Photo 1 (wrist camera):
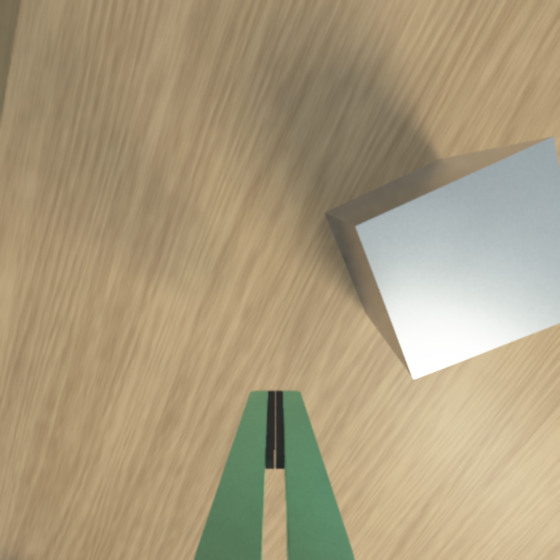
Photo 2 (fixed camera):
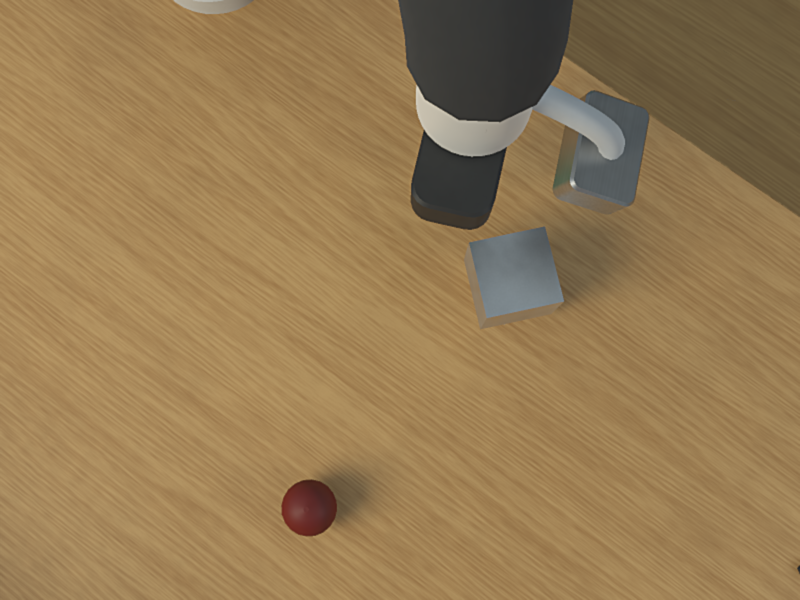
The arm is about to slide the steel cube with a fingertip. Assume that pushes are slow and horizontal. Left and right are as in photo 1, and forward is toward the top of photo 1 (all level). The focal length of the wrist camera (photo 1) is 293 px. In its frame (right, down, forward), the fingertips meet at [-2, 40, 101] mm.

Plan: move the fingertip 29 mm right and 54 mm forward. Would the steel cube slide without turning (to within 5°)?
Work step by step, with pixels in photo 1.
The push goes from [275, 394] to [372, 239].
In photo 1, it goes mostly up.
The center of mass is at [428, 253]. Projected to the push's height, it's at [449, 261].
The push's line passes left of the center of mass.
Pushing up, left of the center of mass, turns it clockwise.
Answer: No

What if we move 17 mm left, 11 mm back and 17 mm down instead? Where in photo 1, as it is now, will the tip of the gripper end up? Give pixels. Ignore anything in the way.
[233, 389]

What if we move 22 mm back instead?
[275, 446]

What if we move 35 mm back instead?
[275, 473]

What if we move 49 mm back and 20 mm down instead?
[276, 457]
